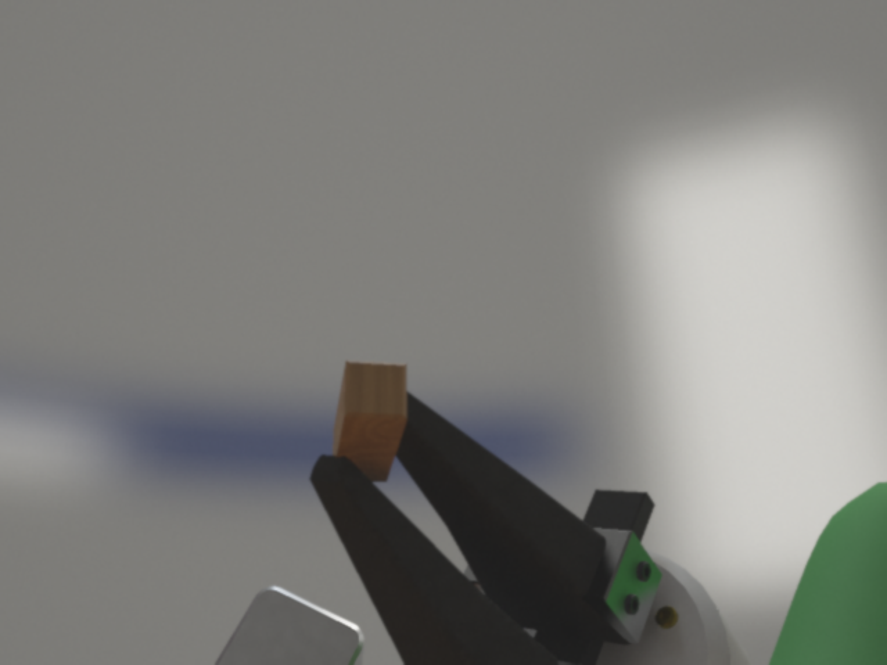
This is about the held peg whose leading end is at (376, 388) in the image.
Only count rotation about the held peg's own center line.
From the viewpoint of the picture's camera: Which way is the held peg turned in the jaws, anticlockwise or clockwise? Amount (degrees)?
anticlockwise, 27 degrees
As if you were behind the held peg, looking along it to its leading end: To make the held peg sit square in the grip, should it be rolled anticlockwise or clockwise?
anticlockwise
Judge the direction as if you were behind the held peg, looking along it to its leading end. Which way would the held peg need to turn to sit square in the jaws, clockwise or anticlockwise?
anticlockwise
